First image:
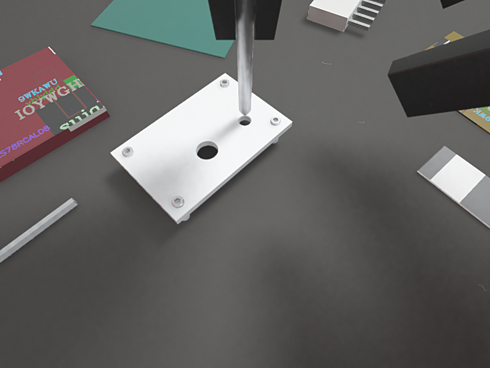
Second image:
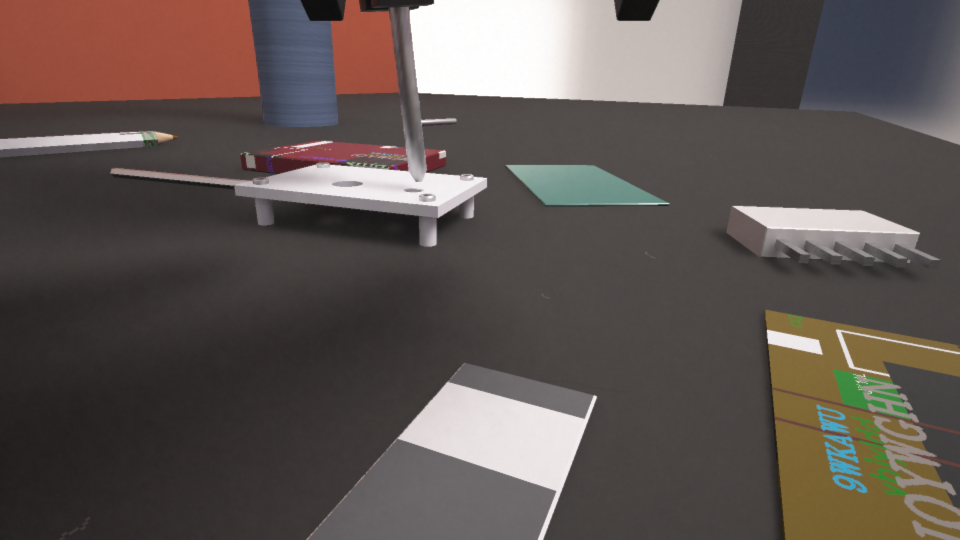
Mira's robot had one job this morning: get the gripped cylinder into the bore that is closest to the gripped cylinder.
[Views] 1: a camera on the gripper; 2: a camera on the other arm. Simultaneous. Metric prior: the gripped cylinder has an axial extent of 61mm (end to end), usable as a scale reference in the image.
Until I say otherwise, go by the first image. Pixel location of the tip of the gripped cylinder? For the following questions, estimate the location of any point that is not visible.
(245, 113)

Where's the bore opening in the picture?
(244, 120)

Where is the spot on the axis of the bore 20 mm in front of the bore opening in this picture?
(244, 87)

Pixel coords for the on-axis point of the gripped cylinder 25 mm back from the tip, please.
(245, 73)

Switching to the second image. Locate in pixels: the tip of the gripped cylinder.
(419, 181)

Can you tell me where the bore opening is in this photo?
(413, 190)

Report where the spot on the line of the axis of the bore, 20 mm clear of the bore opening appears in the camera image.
(412, 122)

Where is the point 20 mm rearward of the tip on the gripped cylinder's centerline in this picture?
(411, 113)

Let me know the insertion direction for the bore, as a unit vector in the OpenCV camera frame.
[-0.02, 0.93, 0.36]

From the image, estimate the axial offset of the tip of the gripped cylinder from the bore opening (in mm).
2.6

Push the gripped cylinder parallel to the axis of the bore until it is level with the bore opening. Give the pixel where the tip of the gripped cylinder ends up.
(419, 189)

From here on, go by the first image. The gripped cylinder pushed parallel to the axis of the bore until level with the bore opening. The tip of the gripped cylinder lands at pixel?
(245, 117)

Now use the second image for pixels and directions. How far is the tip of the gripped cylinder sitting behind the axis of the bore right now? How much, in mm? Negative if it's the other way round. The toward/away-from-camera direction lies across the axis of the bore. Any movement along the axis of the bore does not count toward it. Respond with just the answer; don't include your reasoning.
0.5

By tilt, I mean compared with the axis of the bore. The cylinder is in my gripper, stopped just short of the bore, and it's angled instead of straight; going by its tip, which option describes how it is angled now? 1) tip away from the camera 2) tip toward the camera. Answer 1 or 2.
1

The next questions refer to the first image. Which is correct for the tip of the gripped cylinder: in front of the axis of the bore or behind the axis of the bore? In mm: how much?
1.8 mm behind

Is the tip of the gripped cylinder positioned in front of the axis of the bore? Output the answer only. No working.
no
